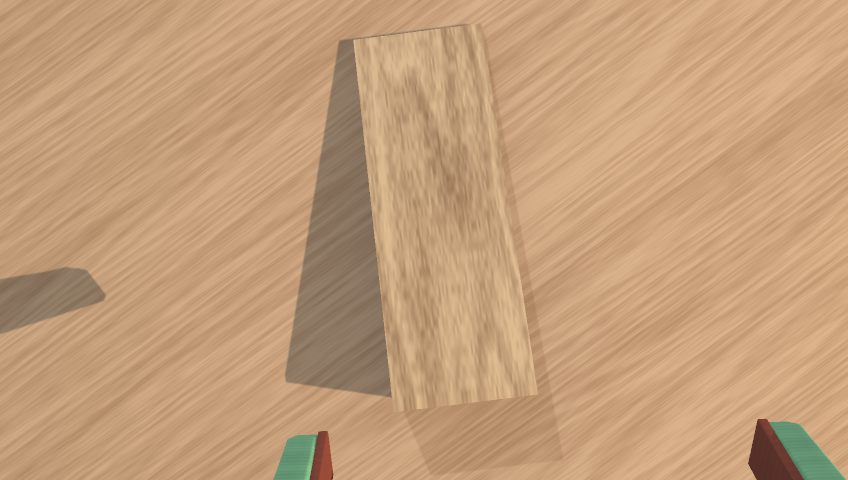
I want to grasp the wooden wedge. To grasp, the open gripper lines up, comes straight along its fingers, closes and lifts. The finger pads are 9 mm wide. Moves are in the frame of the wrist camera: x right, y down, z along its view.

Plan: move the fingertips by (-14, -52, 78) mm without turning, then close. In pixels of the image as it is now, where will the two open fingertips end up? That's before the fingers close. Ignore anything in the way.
(313, 155) and (558, 147)

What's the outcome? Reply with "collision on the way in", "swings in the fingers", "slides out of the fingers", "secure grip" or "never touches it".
never touches it

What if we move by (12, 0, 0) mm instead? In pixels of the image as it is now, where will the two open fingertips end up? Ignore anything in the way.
(415, 452) and (837, 440)

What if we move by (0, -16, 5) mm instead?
(334, 339) and (738, 327)

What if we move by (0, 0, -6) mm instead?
(325, 464) and (770, 452)

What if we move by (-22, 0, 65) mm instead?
(271, 372) and (533, 365)

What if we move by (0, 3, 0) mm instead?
(331, 472) and (751, 461)
